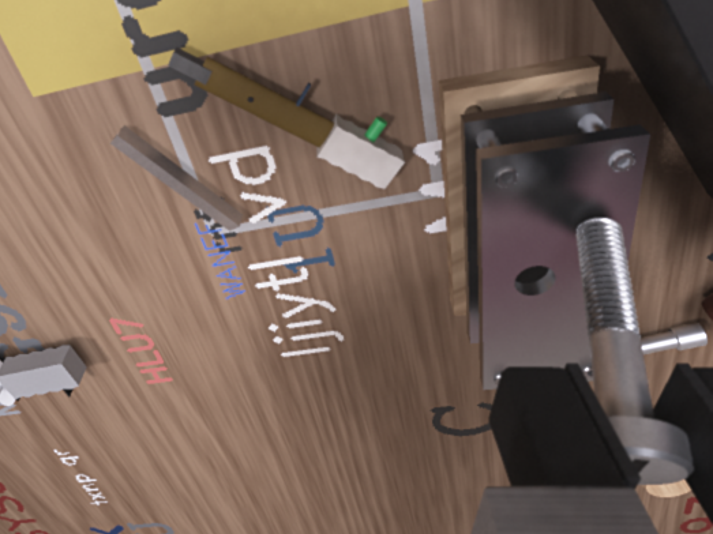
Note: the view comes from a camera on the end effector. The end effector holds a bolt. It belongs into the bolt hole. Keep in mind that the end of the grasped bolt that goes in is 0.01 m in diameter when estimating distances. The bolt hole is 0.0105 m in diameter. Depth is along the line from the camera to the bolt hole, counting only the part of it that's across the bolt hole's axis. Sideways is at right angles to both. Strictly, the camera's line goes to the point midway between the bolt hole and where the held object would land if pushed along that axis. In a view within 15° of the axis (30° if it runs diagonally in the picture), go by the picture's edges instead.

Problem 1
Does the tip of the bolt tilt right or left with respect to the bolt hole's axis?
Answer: Right
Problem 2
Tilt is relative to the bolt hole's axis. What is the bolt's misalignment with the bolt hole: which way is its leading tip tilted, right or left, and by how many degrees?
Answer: Right, 18 degrees
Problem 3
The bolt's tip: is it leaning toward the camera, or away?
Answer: toward
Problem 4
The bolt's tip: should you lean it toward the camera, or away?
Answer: away
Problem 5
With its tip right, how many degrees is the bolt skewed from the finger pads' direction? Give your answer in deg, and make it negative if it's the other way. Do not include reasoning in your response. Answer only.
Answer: +12
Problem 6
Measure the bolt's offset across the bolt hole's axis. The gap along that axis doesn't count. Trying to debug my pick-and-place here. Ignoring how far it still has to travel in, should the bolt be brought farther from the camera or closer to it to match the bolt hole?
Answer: Farther
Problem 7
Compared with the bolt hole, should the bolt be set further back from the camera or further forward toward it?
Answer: Further back
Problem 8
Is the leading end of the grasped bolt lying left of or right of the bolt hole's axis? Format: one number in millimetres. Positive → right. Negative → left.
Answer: +19.0
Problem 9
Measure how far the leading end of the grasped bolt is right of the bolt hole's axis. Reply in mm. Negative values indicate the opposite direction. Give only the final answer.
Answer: +19.0
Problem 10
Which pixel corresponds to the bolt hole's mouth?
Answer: [534, 280]
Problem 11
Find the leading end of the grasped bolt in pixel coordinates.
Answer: [598, 229]
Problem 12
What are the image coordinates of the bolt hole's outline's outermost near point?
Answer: [527, 268]
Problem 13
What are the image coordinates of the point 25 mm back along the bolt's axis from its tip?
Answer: [611, 320]
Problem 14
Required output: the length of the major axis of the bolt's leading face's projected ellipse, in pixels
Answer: 45
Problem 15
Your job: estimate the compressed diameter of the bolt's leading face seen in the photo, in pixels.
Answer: 24
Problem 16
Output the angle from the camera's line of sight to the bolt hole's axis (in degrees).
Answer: 45
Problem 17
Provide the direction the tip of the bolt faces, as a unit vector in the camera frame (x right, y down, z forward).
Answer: [0.21, -0.78, 0.59]
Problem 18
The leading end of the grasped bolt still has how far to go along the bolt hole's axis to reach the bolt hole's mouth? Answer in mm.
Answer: 1.8 mm
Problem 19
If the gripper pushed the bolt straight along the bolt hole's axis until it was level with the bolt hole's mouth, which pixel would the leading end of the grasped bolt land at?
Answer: [595, 225]
